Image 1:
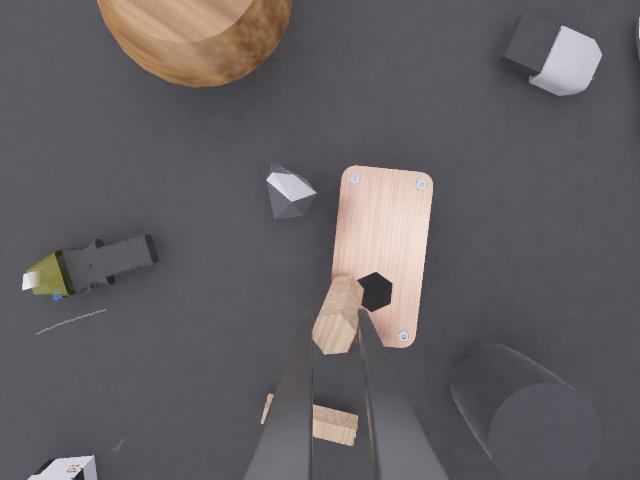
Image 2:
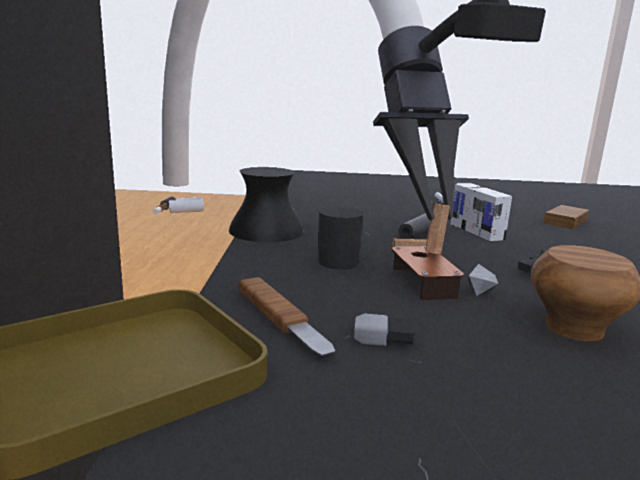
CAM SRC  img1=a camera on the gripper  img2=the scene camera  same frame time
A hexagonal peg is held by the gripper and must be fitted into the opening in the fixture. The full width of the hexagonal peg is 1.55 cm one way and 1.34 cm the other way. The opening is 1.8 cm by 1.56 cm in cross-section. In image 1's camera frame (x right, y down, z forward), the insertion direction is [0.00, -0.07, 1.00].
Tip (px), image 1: (345,290)
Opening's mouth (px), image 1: (373,292)
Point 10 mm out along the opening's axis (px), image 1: (377,296)
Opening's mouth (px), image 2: (420,254)
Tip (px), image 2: (432,252)
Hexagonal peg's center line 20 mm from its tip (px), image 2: (436,230)
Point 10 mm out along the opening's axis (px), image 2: (421,244)
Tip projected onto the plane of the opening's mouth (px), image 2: (432,254)
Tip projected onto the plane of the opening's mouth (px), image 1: (345,290)
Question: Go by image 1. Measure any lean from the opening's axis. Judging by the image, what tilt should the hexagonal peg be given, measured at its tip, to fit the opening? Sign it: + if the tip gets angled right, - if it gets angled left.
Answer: -9°
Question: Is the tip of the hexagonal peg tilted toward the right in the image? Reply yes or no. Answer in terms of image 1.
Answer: yes
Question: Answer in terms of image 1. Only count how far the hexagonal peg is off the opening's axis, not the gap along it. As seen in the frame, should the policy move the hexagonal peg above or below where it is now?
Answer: Below
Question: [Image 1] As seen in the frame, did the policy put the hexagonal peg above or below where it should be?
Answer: Above
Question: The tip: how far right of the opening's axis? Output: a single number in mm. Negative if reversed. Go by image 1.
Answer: -12.1
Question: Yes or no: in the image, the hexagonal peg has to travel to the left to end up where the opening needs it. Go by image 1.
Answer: No
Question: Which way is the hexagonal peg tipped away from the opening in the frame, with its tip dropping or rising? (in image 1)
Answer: rising
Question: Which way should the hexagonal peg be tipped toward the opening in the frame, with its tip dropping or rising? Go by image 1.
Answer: dropping
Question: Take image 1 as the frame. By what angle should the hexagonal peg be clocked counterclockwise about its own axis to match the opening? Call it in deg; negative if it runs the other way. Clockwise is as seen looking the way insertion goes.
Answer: 15
